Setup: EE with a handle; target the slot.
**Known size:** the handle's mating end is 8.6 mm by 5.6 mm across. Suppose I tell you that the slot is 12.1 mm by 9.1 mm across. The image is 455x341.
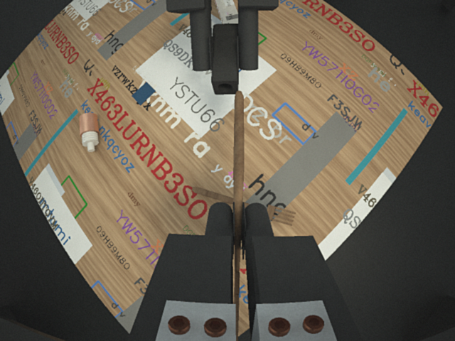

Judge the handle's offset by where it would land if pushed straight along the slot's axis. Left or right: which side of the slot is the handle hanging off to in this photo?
right
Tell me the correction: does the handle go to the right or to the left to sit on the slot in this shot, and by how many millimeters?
To the left, 9 millimeters
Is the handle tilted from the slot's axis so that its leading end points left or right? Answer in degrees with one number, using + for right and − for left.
-1
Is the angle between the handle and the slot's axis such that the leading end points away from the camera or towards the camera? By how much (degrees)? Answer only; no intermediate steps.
Away, 9 degrees
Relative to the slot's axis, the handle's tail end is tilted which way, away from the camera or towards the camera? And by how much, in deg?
Towards, 9 degrees
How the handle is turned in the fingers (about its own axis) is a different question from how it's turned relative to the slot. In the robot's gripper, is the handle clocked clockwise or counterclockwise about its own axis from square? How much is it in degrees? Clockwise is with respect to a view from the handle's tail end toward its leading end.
Hard to tell from this view: probably between 5 degrees clockwise and 28 degrees counterclockwise. I'd look again from closer, or from another side.
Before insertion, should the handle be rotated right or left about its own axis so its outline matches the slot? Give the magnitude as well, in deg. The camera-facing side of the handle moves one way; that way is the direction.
Unclear from this view: probably between 31 degrees left and 3 degrees right. I'd look again from closer, or from another side.
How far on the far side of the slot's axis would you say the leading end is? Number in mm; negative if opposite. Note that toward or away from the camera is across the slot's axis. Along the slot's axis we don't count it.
-1
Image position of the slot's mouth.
(225, 88)
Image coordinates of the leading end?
(239, 93)
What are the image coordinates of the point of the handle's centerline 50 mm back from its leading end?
(238, 169)
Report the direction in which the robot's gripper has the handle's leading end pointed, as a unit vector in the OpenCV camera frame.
[0.02, -0.94, 0.33]
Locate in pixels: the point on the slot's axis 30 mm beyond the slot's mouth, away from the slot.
(223, 133)
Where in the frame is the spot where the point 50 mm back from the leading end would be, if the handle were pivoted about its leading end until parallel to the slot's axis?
(237, 172)
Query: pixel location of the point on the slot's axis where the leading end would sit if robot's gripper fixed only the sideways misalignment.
(225, 93)
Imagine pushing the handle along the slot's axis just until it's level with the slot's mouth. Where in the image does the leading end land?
(239, 88)
